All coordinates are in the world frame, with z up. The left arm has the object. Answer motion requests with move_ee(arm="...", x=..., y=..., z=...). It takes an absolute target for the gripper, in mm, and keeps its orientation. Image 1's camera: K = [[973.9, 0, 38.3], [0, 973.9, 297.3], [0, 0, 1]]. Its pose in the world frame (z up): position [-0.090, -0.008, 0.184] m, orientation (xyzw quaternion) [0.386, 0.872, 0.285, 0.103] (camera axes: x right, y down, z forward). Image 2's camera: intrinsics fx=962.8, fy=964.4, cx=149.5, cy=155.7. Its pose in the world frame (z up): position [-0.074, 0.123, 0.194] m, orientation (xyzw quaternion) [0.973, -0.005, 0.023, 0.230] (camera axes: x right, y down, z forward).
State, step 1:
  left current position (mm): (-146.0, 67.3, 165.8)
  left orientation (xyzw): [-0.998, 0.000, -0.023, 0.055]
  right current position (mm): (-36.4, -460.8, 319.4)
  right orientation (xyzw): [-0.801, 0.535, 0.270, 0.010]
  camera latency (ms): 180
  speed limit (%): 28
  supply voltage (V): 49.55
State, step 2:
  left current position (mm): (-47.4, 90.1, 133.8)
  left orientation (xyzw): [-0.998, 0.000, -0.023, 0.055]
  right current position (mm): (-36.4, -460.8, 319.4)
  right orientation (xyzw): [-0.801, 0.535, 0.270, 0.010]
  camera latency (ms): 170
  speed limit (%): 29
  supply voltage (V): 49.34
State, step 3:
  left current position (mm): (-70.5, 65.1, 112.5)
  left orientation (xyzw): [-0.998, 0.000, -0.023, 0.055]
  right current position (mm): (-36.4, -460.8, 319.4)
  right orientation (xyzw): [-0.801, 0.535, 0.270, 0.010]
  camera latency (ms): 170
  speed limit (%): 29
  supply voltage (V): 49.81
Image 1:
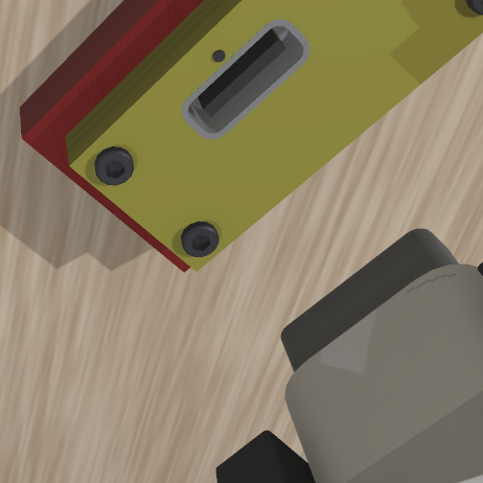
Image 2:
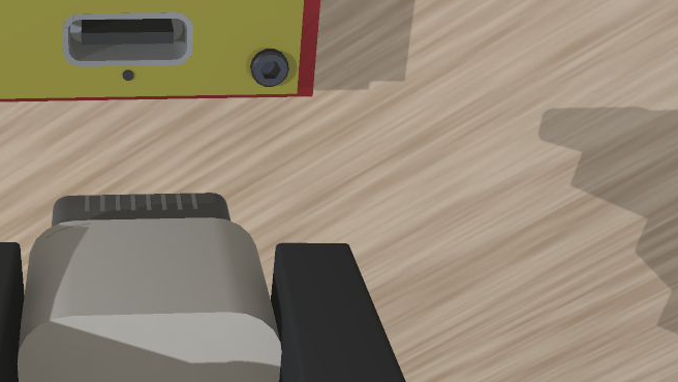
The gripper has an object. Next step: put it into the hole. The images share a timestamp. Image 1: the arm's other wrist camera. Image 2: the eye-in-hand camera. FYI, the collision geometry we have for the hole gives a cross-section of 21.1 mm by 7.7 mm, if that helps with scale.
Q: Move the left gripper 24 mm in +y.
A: move_ee(arm="left", x=-70.5, y=89.1, z=112.5)
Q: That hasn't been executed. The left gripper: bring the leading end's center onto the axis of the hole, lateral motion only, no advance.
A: move_ee(arm="left", x=-70.4, y=65.1, z=112.5)
